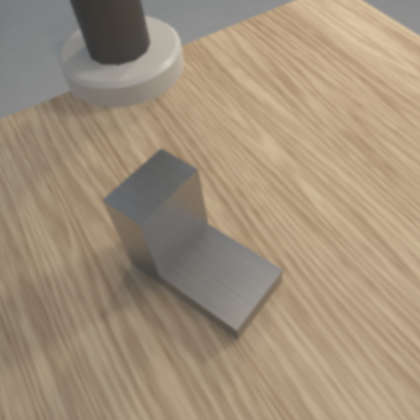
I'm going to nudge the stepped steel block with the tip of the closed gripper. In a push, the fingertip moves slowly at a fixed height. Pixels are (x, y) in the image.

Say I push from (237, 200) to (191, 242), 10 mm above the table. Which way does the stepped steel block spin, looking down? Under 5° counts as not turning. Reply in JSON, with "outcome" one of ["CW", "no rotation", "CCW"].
{"outcome": "no rotation"}
